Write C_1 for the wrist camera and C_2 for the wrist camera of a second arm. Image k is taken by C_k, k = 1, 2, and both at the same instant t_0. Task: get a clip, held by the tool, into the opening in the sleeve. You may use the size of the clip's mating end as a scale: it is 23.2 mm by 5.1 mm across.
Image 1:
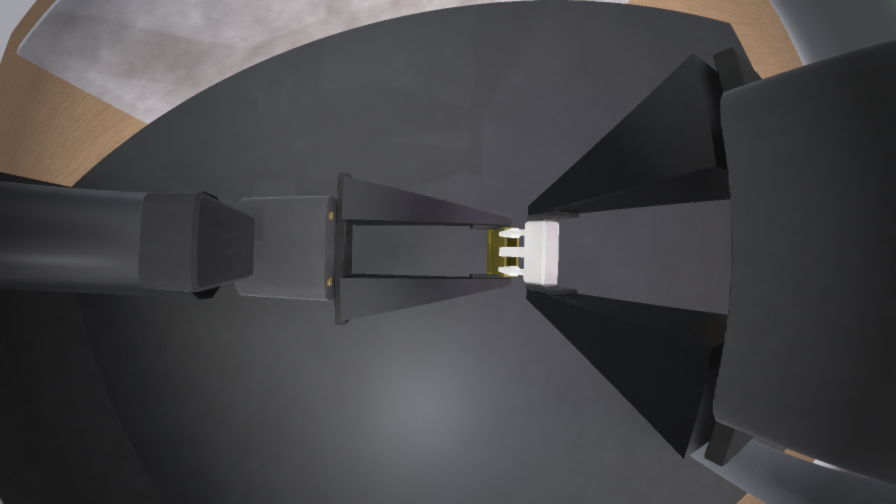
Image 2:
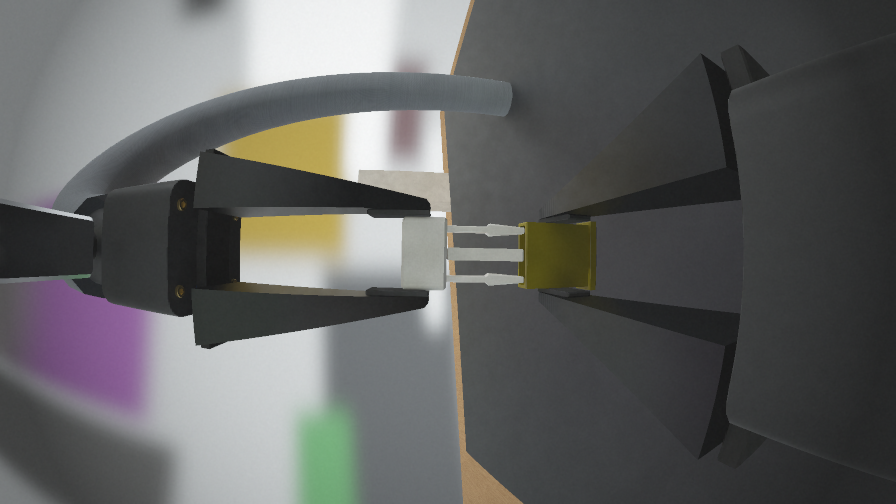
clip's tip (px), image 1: [503, 251]
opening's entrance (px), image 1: [511, 251]
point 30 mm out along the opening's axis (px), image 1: [532, 251]
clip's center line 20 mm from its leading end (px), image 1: [521, 252]
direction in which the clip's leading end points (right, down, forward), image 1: [-0.28, -0.01, 0.96]
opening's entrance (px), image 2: [522, 255]
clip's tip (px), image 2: [522, 255]
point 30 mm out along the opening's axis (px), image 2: [449, 254]
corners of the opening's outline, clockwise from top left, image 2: [519, 226], [525, 225], [524, 285], [518, 284]
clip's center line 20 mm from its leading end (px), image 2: [470, 254]
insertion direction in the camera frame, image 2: [0.98, 0.01, 0.19]
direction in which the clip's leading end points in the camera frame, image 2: [1.00, 0.02, 0.03]
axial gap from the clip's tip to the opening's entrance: 2.5 mm
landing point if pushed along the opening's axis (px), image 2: [527, 255]
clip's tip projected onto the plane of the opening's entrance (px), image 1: [501, 251]
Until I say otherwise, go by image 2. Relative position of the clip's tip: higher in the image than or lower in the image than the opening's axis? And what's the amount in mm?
0.0 mm
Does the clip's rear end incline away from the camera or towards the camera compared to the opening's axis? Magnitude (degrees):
9 degrees away
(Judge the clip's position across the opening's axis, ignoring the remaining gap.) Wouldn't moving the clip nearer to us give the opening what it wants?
No
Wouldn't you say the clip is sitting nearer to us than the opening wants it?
Yes
